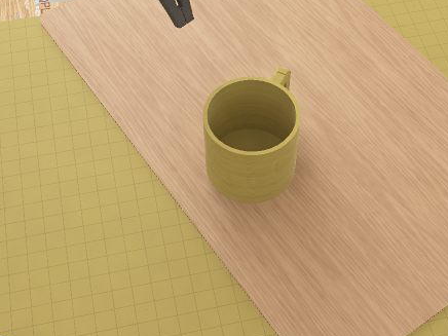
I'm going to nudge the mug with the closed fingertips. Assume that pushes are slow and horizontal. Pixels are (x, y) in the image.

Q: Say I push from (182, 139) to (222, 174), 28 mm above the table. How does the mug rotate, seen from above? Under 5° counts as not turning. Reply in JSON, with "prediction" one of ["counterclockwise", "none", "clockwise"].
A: {"prediction": "counterclockwise"}
